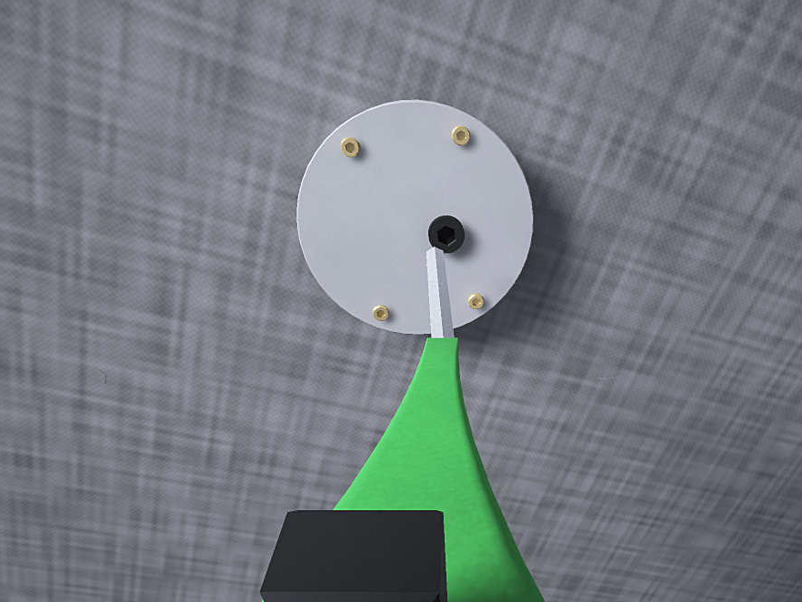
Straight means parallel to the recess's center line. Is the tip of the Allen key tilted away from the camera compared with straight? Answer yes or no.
no
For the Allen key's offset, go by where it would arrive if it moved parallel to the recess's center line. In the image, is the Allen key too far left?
Yes
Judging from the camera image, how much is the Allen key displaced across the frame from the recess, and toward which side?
5.4 mm toward the left
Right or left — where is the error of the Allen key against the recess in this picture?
Left
